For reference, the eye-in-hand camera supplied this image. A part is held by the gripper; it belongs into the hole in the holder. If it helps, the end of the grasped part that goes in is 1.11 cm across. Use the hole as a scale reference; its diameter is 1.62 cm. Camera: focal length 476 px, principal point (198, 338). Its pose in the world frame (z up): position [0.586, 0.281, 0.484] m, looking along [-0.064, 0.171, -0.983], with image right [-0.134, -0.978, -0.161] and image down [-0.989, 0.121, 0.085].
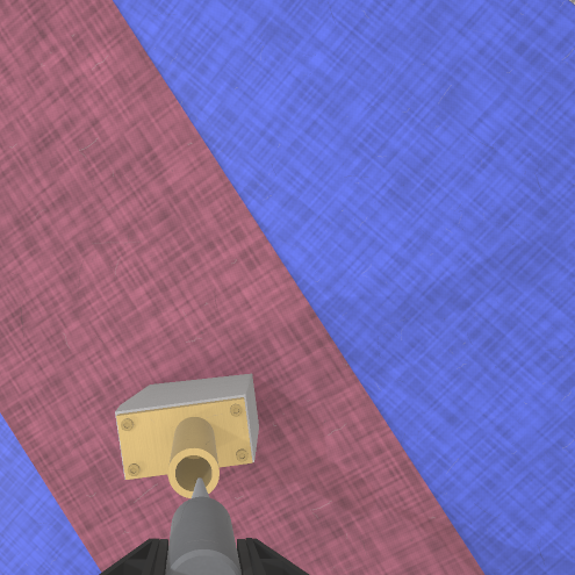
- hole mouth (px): (193, 473)
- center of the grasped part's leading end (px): (199, 480)
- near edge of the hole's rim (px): (193, 455)
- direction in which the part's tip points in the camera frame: [-0.01, -0.01, 1.00]
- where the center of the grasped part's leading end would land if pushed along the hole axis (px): (199, 465)
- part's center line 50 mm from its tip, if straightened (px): (201, 542)
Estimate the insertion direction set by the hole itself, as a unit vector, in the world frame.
[0.00, 0.17, -0.99]
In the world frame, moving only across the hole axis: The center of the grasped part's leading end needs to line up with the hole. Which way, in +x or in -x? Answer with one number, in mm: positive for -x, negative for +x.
+3.1
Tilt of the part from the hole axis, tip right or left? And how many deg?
0°
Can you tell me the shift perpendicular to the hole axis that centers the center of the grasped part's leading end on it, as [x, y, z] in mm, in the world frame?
[-3.1, 2.9, 0.5]
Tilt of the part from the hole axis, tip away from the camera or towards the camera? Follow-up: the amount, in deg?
away, 3°
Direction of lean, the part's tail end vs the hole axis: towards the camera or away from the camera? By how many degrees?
towards, 3°
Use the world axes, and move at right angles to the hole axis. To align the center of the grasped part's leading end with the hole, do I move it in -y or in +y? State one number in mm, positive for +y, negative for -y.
+2.9
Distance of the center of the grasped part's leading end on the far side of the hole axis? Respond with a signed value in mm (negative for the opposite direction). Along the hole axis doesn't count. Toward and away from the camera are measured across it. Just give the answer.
-3.4
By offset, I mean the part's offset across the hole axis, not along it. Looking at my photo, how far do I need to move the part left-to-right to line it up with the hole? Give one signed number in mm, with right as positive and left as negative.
-2.5 mm
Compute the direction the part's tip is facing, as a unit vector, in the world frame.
[-0.05, 0.18, -0.98]
